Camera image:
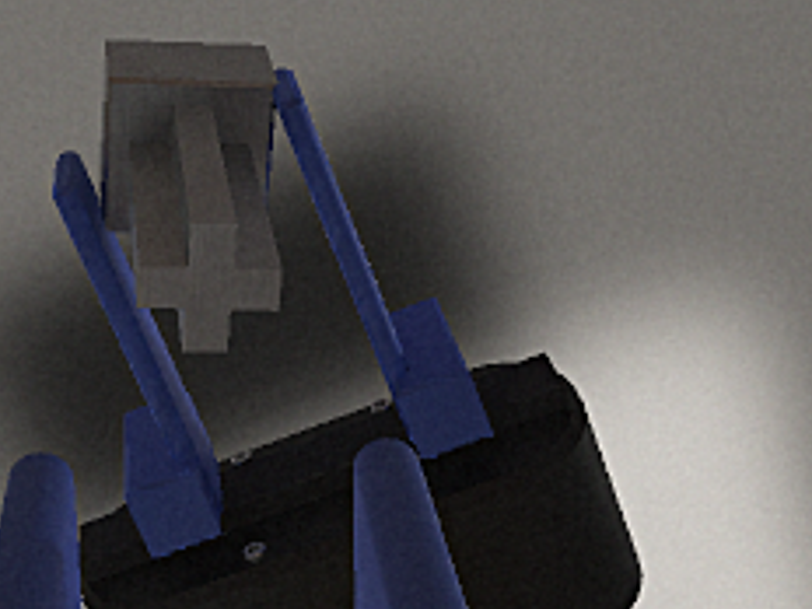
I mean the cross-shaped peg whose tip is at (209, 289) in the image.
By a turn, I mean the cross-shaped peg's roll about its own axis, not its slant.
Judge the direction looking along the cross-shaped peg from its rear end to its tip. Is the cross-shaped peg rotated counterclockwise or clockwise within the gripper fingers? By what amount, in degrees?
counterclockwise, 25 degrees

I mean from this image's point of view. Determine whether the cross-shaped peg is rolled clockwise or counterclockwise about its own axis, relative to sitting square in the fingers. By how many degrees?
clockwise, 25 degrees

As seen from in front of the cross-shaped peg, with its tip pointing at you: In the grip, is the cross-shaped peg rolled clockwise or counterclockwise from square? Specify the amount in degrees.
clockwise, 25 degrees
